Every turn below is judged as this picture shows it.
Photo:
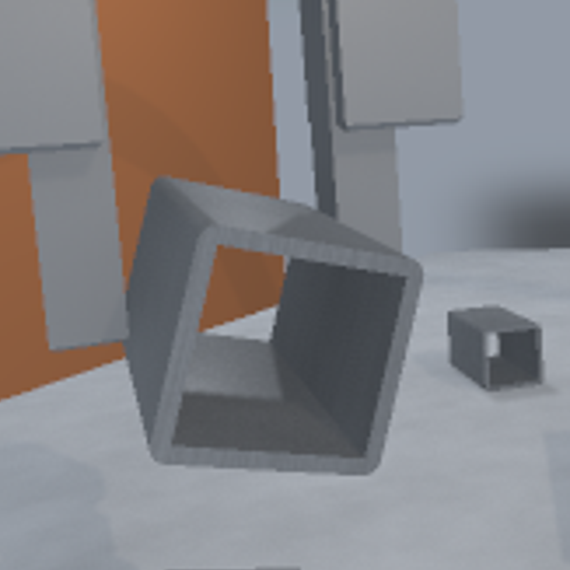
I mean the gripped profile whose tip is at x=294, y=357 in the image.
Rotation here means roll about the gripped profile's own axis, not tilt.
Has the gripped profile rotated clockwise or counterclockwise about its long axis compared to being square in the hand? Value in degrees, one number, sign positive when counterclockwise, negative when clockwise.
-17
